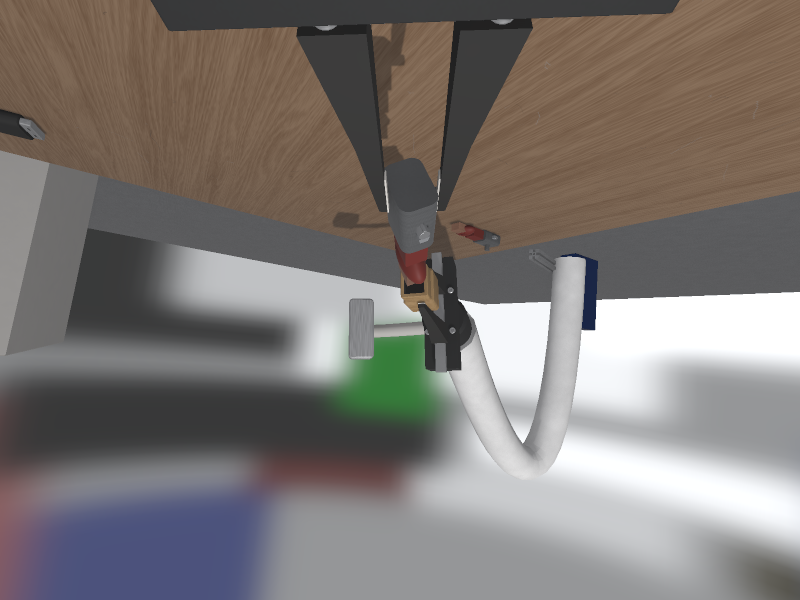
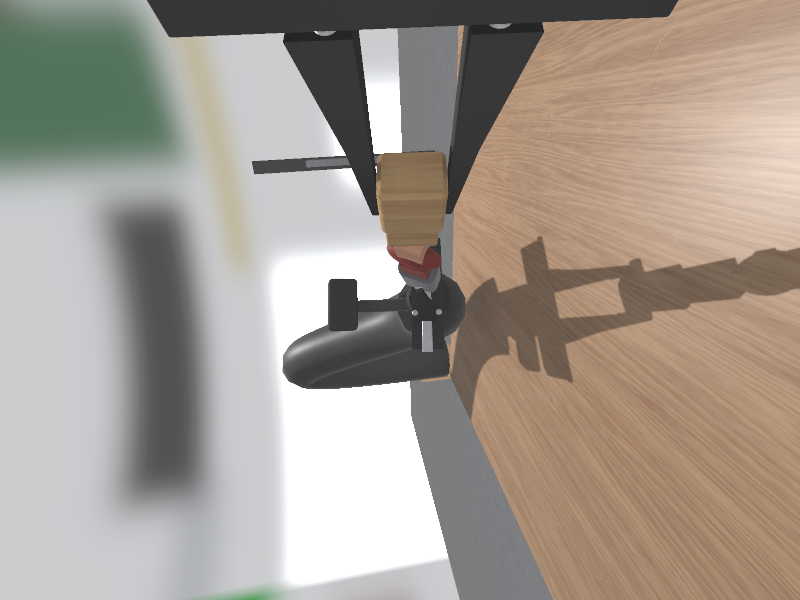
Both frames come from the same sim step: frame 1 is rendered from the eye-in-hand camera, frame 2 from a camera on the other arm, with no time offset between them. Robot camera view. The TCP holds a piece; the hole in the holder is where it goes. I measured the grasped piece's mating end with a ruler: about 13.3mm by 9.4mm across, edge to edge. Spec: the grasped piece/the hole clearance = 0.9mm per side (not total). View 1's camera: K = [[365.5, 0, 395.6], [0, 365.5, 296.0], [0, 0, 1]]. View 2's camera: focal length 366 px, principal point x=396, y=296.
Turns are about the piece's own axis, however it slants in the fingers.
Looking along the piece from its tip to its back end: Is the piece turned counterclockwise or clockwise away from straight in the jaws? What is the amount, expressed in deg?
21.4 deg clockwise
